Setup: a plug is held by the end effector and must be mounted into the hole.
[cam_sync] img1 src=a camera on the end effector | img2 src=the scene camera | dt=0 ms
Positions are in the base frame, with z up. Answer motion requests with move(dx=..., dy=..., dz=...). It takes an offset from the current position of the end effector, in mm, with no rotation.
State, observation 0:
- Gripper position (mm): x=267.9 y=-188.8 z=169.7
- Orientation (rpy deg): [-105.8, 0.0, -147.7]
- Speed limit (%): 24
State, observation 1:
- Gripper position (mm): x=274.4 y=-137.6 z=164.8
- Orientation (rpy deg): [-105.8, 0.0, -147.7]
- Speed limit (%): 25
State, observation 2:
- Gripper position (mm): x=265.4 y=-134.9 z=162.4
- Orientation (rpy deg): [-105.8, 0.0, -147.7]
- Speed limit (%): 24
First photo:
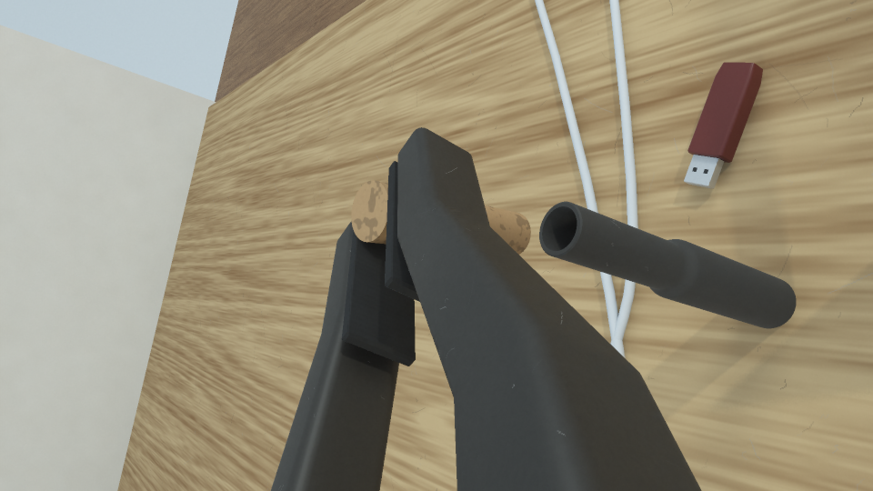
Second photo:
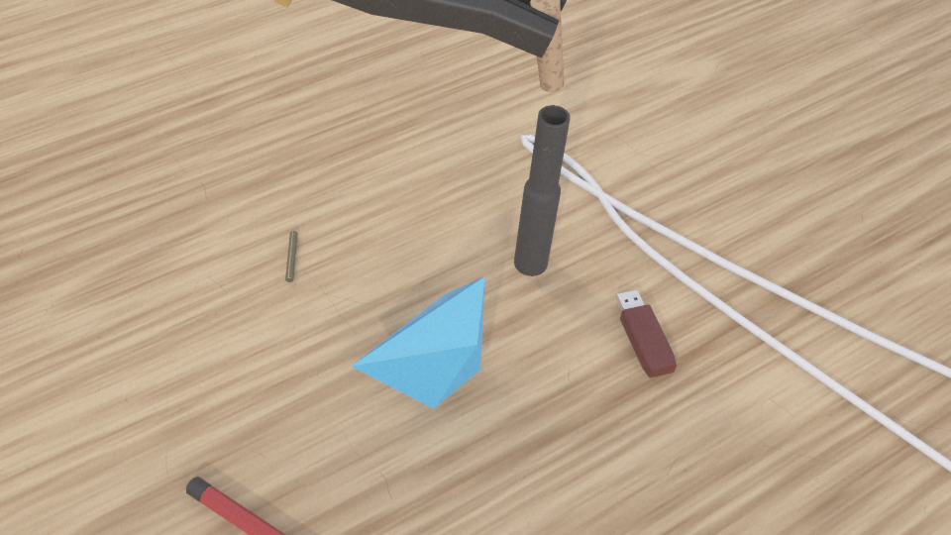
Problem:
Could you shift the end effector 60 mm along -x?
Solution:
move(dx=-60.0, dy=0.0, dz=0.0)
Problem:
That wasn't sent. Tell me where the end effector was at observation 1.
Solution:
x=274.4 y=-137.6 z=164.8
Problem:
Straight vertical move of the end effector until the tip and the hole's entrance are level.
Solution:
move(dx=0.0, dy=0.0, dz=-15.4)
